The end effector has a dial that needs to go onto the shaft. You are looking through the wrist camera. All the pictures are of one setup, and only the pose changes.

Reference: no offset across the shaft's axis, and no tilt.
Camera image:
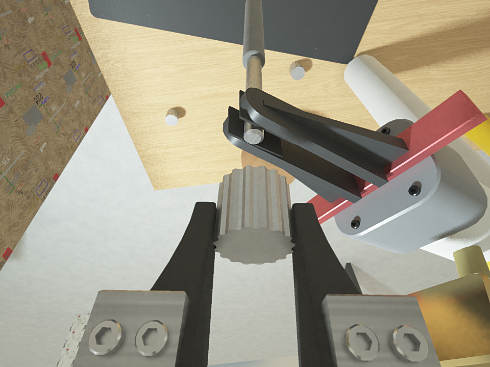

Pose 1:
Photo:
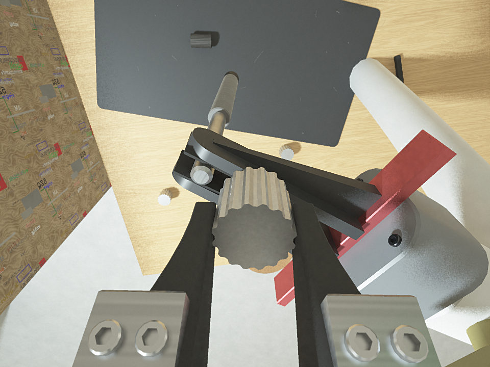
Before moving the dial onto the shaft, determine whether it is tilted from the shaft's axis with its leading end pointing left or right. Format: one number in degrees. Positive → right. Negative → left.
1

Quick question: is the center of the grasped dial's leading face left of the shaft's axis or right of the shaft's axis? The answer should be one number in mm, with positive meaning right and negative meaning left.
19
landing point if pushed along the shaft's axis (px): [253, 187]

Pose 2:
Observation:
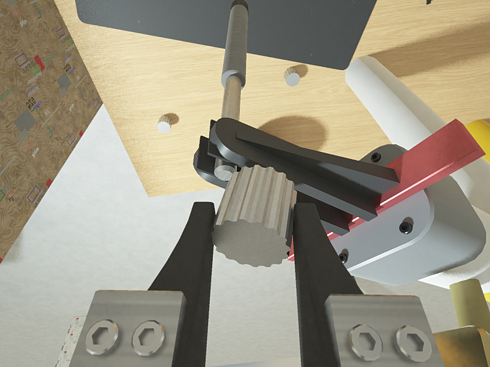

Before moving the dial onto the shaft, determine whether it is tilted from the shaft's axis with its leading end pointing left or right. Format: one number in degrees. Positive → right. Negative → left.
11

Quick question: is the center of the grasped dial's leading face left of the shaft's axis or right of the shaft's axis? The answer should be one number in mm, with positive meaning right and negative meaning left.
13
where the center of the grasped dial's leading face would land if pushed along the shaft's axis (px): [261, 176]

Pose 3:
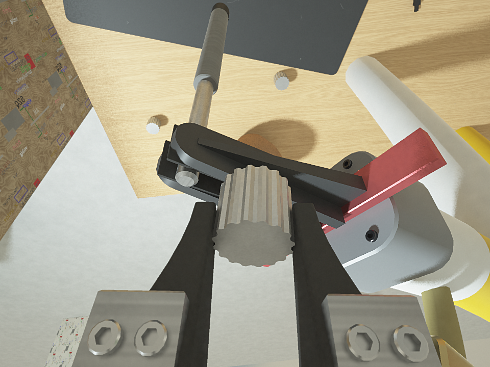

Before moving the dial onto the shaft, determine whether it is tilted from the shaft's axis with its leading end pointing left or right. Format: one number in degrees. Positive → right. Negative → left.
3

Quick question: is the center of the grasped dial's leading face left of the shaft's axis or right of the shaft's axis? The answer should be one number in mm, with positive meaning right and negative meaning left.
24
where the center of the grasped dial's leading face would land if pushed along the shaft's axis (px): [255, 182]

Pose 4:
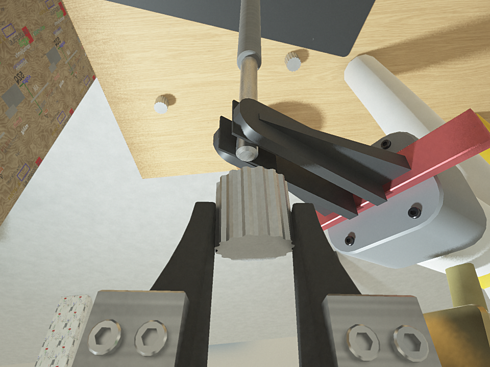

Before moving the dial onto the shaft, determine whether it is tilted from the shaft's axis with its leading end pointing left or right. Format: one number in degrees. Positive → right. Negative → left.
-3

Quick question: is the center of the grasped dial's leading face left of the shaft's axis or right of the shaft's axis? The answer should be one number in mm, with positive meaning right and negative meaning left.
2
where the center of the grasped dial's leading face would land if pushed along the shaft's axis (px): [251, 158]

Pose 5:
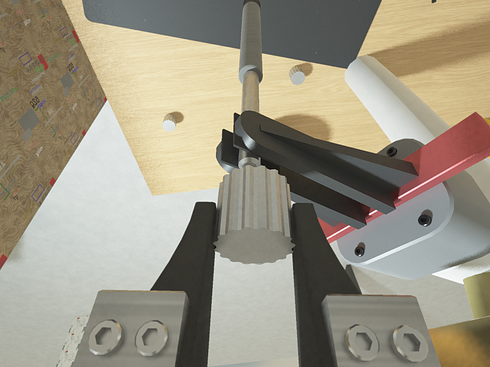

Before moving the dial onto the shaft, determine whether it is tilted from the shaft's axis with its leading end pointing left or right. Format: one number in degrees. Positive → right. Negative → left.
0

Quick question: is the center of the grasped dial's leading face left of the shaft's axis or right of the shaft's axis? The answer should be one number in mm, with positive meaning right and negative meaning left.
2
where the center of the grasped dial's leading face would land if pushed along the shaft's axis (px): [254, 167]

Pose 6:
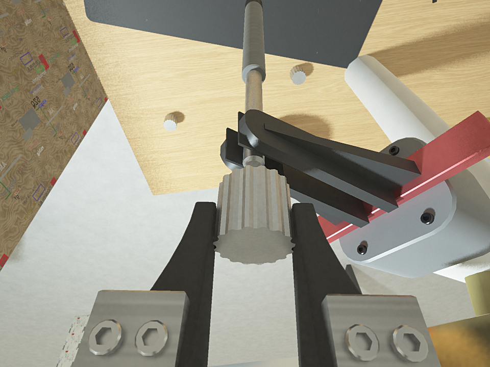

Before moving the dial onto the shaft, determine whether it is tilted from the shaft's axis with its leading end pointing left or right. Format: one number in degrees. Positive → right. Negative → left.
0

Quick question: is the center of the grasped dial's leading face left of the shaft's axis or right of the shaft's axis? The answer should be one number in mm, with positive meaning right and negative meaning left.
0
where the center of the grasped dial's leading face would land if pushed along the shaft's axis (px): [253, 165]
